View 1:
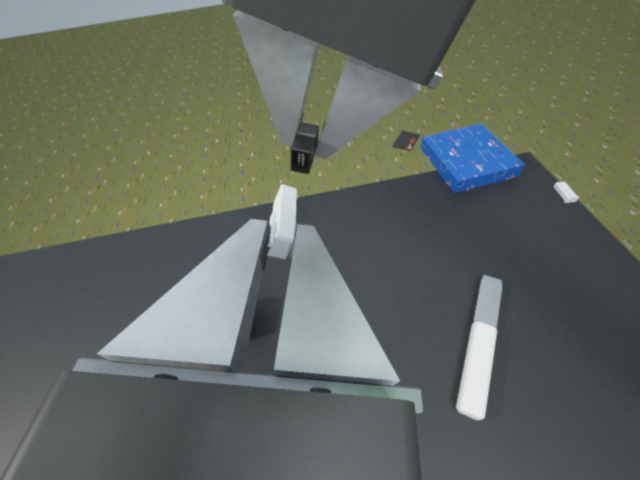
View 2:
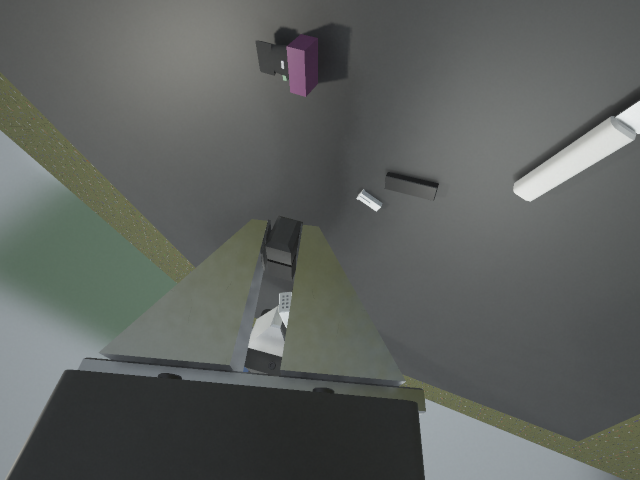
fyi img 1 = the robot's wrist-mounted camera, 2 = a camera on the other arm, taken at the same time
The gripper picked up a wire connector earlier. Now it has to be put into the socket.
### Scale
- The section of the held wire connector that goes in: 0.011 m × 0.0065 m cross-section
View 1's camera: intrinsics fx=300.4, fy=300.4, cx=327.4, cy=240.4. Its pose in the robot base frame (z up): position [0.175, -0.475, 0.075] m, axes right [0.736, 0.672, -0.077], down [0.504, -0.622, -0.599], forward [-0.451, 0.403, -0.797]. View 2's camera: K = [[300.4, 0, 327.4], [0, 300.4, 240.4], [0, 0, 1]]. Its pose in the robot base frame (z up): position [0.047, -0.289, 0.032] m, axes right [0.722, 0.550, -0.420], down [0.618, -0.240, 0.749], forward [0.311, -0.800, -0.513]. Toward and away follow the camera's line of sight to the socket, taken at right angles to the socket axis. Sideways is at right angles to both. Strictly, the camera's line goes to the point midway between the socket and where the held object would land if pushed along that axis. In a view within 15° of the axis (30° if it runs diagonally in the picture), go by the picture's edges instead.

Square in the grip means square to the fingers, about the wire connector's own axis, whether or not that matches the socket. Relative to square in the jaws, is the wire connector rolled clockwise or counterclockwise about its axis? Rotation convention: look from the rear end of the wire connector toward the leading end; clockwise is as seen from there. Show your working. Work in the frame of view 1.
Across its leading end, its midline runs from [277, 193] to [292, 198]
Square in the fingers, that would run from [277, 195] to [293, 196]
So it's rolled about 19° clockwise
=> clockwise
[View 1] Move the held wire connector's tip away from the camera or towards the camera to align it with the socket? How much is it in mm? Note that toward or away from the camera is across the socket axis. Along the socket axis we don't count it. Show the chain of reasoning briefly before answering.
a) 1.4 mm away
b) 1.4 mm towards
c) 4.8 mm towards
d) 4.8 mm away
View 1: leading end at [285, 195], socket at [299, 162]
View 2: leading end at [285, 301], socket at [286, 264]
Let g be the gap along the axis, d the offset away from view 1's camera, and s the offset to the right in view 1
s ≈ -1.0 mm
In view 1 it looks 15.0 mm out along the axis: 0.65 g + 0.76 d = 15.0
In view 2 it looks 18.1 mm out along the axis: 0.49 g - 0.87 d + 0.12 s = 18.1
Solving: g = 28.7 mm, d = -4.8 mm
=> d
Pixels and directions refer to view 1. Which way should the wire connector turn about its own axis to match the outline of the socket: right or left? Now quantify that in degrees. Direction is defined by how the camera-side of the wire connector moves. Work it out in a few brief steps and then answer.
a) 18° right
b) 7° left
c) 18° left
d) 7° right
Across its leading end, its midline runs from [277, 193] to [292, 198]
Matched to the socket, that would run from [277, 195] to [293, 196]
So it's rolled about 18° right
=> c
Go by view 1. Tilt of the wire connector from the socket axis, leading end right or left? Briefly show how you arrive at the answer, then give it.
Leading end at [285, 195]
20 mm back along its center line: [282, 231]
If it were straight, that would be at [271, 232]
The difference has a component of 10.0 px right
At about 2.7 px/mm, that's 10.0 / 2.7 = 3.7 mm
Its rear end leans asin(3.7 / 20) = 11° that way, so its leading end points left
=> left
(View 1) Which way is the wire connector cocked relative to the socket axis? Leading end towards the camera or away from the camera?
away
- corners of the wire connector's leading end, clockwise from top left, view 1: [281, 183], [297, 188], [288, 206], [273, 202]
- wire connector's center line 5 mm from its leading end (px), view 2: [287, 306]
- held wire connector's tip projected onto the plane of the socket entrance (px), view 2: [282, 274]
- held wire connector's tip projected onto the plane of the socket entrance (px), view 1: [300, 153]
